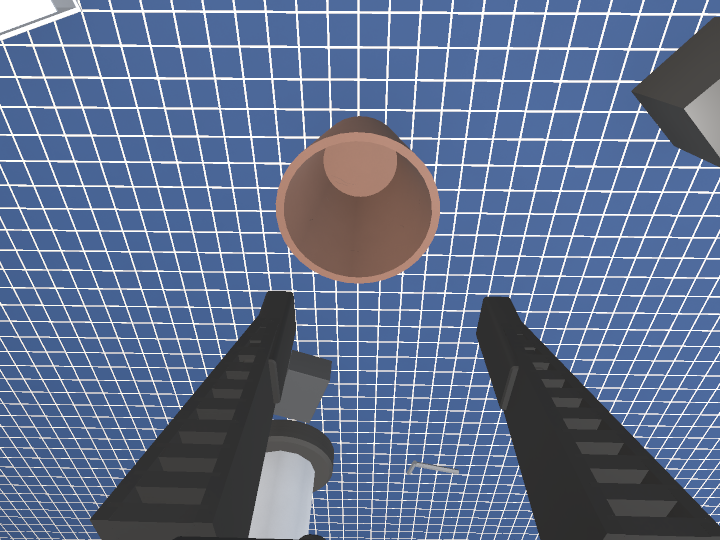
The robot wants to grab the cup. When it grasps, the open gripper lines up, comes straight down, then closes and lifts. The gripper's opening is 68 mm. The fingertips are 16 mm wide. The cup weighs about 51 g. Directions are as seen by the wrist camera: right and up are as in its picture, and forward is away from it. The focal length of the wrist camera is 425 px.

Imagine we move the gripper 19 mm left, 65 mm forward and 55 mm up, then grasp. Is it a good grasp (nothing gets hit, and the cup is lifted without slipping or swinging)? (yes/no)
no

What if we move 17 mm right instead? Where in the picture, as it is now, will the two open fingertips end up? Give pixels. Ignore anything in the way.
[341, 311] and [525, 316]

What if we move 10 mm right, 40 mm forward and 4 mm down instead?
[329, 311] and [475, 315]

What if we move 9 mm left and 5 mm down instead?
[272, 325] and [456, 329]

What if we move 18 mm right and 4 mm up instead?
[344, 301] and [528, 305]
